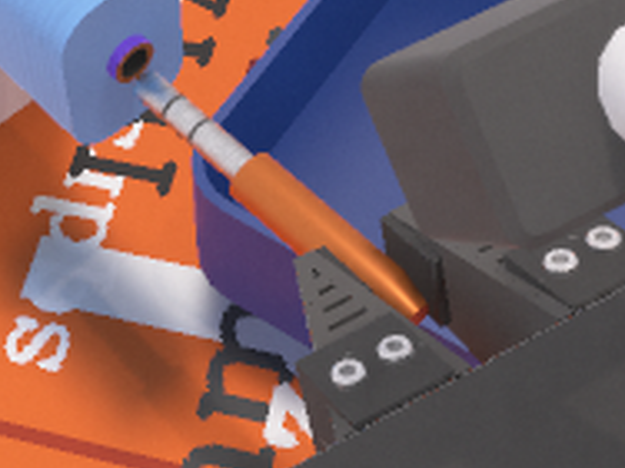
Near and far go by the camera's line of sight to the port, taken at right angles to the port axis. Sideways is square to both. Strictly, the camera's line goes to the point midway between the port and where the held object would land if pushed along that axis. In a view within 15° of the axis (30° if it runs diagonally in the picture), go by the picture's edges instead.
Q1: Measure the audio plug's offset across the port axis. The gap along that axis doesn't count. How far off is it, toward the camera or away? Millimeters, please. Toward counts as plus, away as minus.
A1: -4.4 mm

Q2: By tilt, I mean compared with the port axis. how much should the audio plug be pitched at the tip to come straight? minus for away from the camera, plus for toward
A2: +1.6°

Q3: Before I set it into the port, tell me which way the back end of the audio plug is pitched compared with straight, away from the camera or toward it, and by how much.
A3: Toward the camera by 1.6°

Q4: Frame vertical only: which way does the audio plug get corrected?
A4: Toward the top

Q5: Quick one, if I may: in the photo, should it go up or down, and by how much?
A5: Up, 1.7 mm

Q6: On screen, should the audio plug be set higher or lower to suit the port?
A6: higher
